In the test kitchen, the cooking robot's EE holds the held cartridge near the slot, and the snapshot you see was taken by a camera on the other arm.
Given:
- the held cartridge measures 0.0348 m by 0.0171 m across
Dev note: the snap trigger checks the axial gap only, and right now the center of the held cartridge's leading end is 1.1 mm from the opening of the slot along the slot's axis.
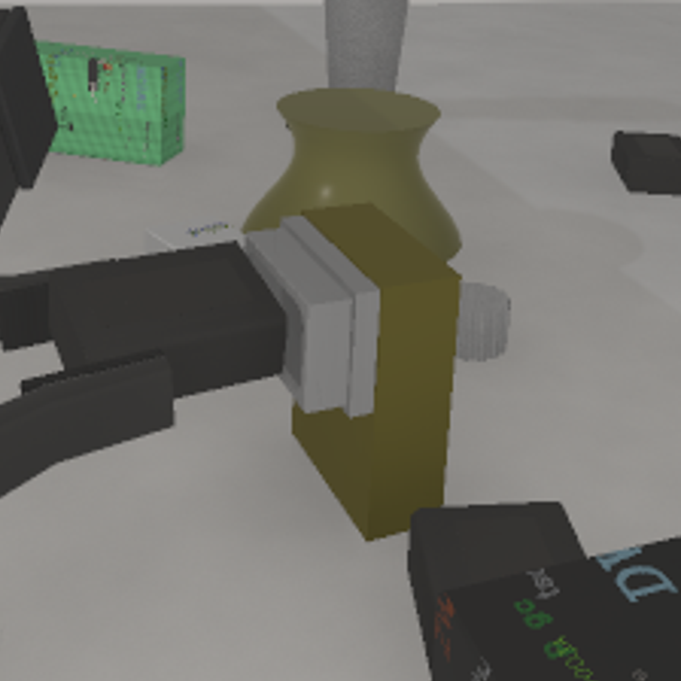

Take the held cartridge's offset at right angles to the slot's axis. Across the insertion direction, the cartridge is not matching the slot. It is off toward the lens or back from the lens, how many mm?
Back from the lens, 6.9 mm.
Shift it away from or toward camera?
Toward
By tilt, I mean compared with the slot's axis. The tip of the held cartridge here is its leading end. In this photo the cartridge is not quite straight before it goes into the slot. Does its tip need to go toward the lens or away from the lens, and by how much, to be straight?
Toward the lens, 2°
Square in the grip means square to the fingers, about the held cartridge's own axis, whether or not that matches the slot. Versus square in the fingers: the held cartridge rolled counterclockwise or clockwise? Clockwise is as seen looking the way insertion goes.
clockwise
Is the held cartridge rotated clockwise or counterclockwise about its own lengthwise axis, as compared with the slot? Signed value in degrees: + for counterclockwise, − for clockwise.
-10
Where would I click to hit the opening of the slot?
[272, 317]
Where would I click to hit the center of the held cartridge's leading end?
[257, 305]
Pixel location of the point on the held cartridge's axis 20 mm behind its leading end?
[174, 321]
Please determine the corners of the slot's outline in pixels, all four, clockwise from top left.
[248, 250], [302, 313], [299, 392], [246, 321]
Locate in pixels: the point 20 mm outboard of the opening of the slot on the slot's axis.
[187, 331]
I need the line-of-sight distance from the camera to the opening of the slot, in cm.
26.0 cm
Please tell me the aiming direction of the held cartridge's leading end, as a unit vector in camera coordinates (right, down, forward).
[0.85, -0.08, 0.52]
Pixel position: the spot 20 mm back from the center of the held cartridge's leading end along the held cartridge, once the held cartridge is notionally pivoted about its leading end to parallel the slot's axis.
[173, 318]
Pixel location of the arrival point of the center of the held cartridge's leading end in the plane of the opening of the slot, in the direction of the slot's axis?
[261, 304]
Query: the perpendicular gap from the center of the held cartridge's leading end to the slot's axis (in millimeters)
7.7
